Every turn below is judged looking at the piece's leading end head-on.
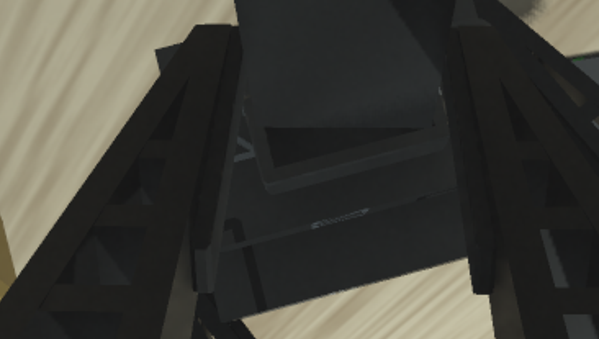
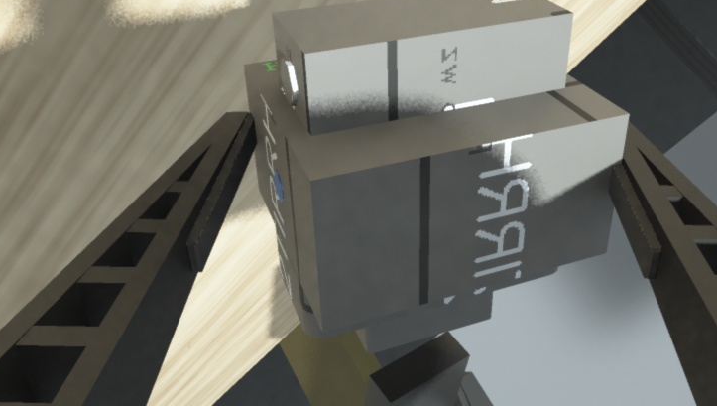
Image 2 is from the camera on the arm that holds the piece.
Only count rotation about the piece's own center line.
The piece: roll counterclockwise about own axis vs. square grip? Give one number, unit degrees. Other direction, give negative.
-24
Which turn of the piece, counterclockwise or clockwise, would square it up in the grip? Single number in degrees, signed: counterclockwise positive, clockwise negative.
24
